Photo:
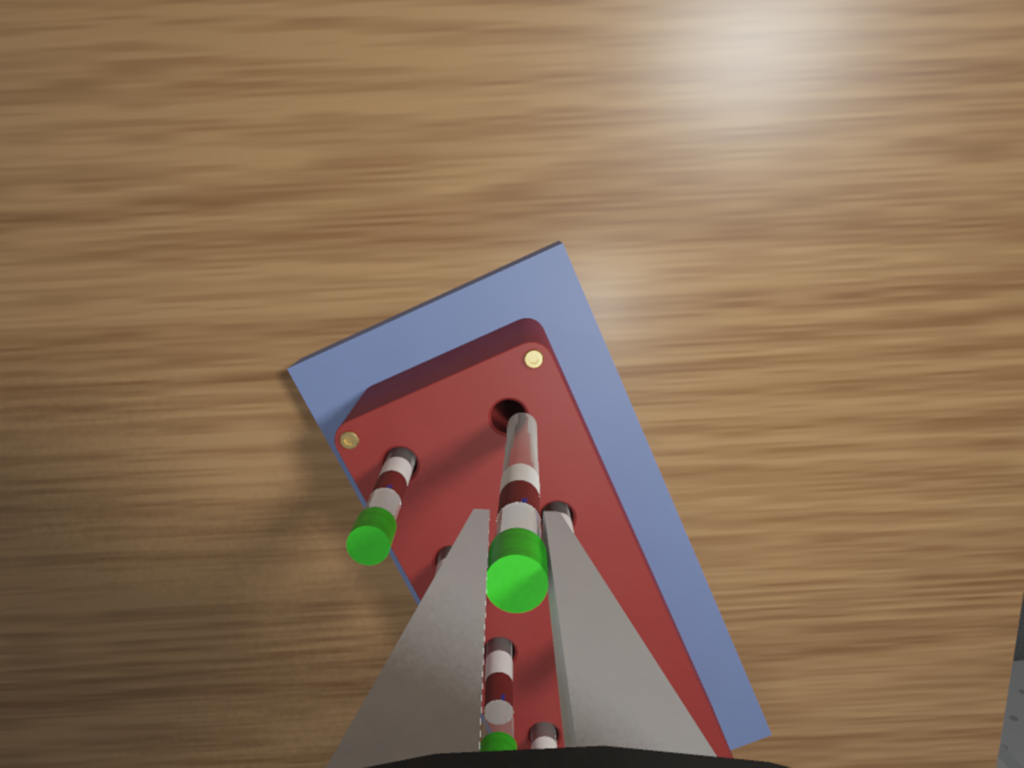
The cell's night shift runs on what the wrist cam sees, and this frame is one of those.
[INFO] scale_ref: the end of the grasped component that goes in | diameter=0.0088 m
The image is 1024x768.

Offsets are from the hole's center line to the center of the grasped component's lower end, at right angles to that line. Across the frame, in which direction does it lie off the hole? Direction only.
right
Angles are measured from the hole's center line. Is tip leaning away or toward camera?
away
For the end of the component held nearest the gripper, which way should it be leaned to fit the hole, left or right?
right
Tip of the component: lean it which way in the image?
Left
